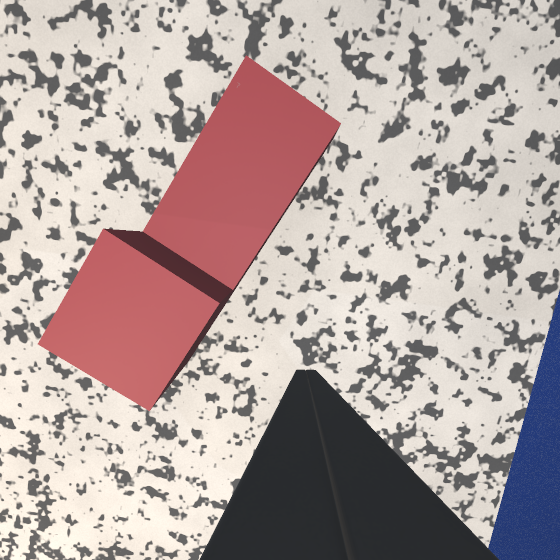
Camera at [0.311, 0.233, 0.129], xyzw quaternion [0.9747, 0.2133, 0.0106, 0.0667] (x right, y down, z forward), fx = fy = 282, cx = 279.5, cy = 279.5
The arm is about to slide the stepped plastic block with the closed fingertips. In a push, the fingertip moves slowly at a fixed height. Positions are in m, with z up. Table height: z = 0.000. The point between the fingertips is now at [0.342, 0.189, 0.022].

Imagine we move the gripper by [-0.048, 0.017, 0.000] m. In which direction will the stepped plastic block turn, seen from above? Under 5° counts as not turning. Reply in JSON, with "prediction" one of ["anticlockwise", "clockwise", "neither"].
{"prediction": "neither"}

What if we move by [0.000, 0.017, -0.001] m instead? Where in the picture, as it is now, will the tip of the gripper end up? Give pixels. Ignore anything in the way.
[323, 337]

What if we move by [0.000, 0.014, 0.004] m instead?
[321, 348]

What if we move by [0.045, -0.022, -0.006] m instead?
[374, 452]
